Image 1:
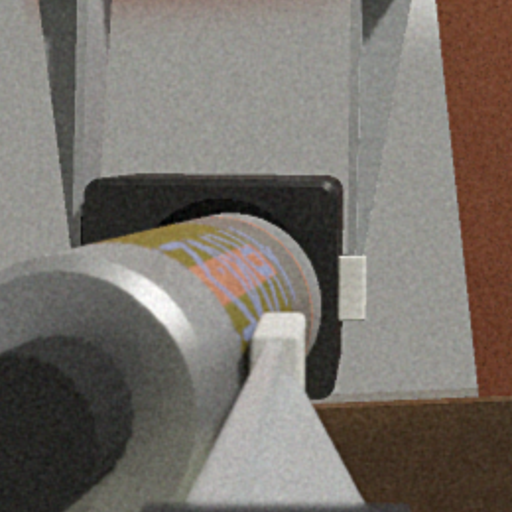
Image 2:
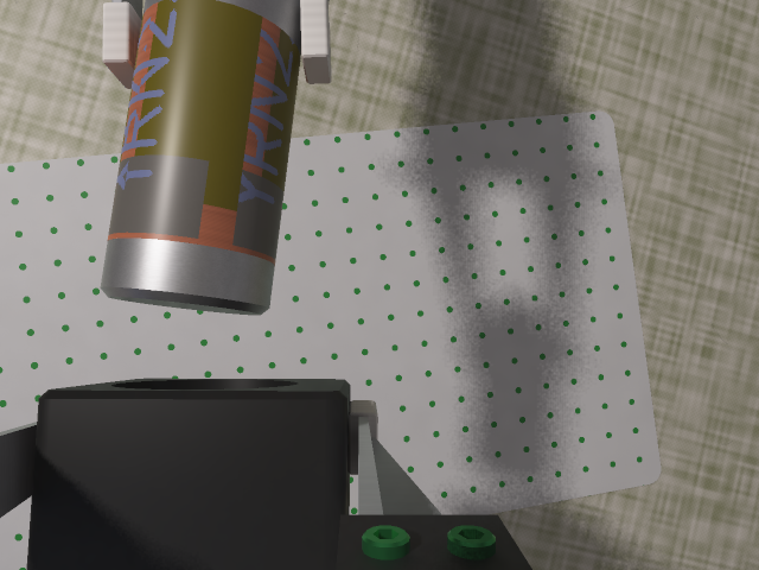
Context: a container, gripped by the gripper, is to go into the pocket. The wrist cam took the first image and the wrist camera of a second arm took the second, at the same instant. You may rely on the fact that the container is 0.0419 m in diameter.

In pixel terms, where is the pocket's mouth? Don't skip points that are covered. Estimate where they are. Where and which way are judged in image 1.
(220, 288)

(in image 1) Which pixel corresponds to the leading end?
(233, 303)

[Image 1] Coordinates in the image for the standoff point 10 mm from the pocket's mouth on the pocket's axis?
(213, 294)

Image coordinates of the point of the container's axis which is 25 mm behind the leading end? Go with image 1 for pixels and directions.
(201, 323)

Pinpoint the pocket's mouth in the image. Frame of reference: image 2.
(208, 383)

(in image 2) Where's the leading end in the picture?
(187, 306)

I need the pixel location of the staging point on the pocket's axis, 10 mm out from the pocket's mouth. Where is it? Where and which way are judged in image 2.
(210, 344)

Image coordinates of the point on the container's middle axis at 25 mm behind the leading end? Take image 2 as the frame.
(200, 213)

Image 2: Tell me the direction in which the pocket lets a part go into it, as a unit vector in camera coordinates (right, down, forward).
[0.00, 0.99, -0.11]

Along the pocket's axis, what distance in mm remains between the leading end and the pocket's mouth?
19.7 mm

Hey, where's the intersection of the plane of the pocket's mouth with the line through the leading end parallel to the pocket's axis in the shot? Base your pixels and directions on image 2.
(184, 383)

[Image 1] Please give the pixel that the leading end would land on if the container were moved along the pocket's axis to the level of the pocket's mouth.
(245, 290)

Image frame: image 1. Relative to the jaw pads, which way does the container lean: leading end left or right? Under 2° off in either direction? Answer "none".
right

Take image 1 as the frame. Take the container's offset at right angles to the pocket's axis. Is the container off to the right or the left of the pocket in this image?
The right

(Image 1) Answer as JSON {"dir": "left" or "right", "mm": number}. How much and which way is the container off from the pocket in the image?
{"dir": "right", "mm": 6.4}

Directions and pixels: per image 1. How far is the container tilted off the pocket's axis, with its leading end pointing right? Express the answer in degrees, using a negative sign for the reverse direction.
5.7

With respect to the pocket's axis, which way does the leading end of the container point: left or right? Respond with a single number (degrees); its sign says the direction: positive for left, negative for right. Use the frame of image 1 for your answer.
-5.7

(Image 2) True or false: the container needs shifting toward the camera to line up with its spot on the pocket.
True

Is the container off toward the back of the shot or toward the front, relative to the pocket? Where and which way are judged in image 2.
Toward the back

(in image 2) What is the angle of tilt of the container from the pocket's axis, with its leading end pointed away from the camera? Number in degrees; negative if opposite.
2.0

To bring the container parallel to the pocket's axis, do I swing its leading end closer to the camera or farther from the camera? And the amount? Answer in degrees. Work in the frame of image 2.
2.0° closer
